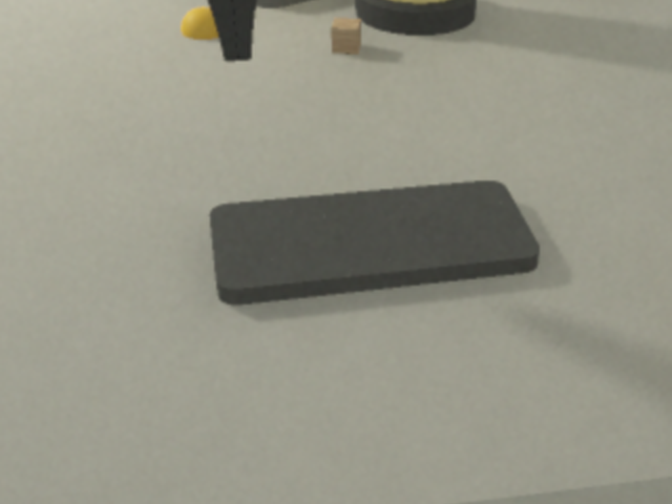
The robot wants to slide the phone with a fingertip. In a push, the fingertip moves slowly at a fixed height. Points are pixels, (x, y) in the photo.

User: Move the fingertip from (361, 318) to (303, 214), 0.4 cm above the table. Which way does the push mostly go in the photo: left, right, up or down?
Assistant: up

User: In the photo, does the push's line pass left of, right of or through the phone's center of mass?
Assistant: Left of it

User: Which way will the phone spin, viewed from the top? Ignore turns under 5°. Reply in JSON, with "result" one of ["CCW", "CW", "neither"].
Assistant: {"result": "CW"}
